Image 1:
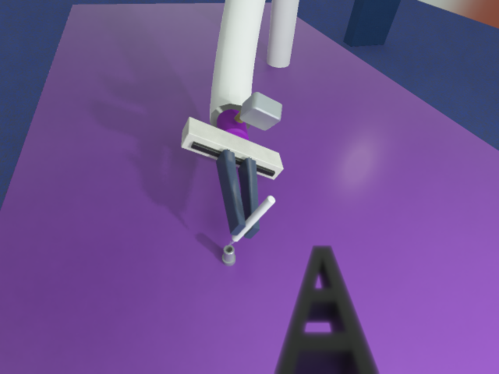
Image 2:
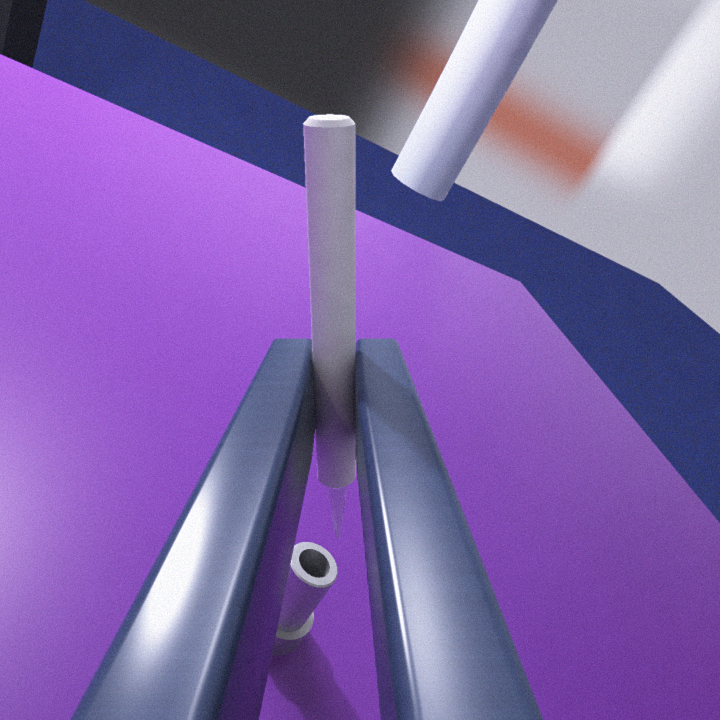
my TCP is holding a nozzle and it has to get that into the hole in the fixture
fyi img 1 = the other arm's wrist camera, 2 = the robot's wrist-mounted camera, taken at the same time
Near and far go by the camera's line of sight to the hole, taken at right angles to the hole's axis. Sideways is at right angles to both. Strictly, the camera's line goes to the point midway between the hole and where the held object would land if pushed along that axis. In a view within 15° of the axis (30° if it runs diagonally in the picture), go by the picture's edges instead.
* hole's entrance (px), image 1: x=228, y=249
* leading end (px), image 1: x=227, y=246
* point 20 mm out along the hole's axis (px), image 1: x=229, y=240
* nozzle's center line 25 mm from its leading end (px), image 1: x=237, y=235
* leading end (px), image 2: x=337, y=536
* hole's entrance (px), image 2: x=314, y=563
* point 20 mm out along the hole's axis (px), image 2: x=351, y=508
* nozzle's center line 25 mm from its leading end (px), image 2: x=336, y=452
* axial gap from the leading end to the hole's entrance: 9 mm
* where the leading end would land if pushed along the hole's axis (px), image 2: x=321, y=560
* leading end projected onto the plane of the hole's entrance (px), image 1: x=227, y=250

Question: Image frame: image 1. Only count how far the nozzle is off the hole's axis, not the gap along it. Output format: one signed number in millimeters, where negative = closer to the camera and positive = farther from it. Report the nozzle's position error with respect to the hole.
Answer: -2

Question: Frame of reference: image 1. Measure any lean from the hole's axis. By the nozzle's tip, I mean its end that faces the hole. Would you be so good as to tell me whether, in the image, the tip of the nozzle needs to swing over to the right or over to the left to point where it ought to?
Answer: It needs to swing 27° over to the right.

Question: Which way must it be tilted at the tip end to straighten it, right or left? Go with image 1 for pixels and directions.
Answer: right

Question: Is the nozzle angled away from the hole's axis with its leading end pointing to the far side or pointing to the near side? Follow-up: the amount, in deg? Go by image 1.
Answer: 1° to the near side

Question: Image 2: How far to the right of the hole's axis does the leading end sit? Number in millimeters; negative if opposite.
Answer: 1

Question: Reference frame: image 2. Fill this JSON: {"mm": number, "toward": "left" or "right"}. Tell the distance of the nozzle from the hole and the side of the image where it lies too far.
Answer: {"mm": 1, "toward": "right"}
